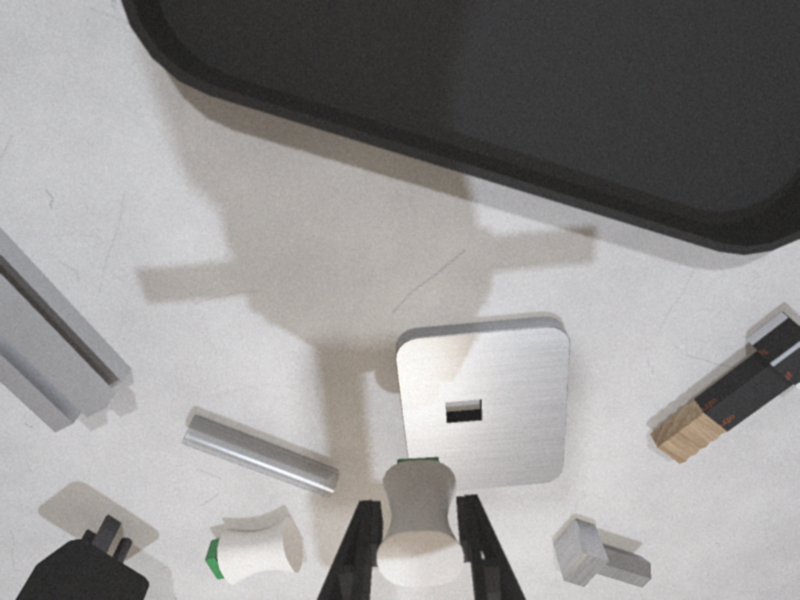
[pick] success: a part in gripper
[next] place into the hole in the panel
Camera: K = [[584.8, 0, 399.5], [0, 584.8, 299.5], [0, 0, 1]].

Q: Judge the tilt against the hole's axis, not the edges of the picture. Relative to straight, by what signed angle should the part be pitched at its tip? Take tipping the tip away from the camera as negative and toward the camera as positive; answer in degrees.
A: +6°

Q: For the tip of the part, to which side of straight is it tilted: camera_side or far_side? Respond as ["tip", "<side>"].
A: ["tip", "far_side"]

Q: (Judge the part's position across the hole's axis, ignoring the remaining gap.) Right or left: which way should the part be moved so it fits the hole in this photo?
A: right

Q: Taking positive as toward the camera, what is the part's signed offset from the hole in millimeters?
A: +3.7 mm

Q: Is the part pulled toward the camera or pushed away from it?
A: pulled

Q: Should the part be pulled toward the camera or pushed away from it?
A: pushed
